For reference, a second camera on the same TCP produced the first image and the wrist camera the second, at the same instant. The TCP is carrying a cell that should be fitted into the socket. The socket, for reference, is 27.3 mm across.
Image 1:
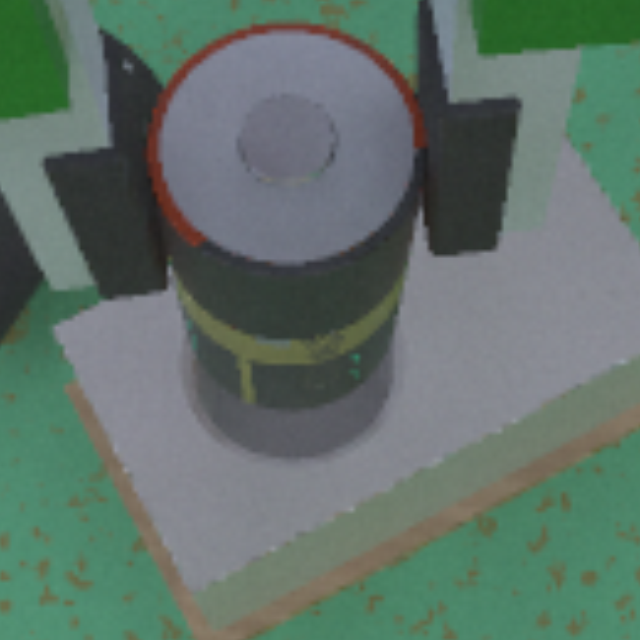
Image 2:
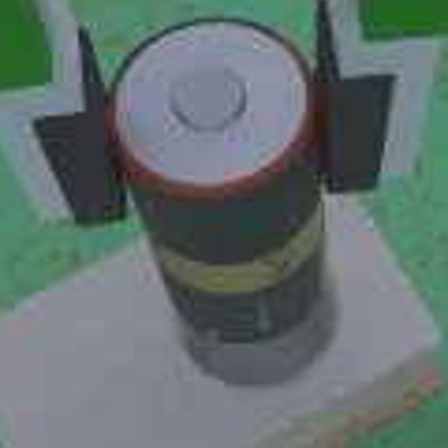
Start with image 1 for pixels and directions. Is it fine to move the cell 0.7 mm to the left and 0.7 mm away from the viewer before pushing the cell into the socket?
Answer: Not yet. Tilt the cell's top 2 degrees to the left and 5 degrees away from the viewer, pivoting on its lower end. Then make that move, and guide it straight in.

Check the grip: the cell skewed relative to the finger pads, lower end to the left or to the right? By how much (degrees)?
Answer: Left, 2 degrees
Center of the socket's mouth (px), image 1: [292, 358]
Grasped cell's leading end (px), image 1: [290, 308]
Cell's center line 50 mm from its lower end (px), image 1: [287, 143]
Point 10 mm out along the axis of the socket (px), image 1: [288, 331]
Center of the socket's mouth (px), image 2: [254, 310]
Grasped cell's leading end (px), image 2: [245, 268]
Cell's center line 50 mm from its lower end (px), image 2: [210, 100]
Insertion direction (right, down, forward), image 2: [0.05, 0.23, 0.97]
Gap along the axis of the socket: 19.5 mm
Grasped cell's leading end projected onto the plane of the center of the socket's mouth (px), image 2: [249, 307]
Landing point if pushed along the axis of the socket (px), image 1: [298, 362]
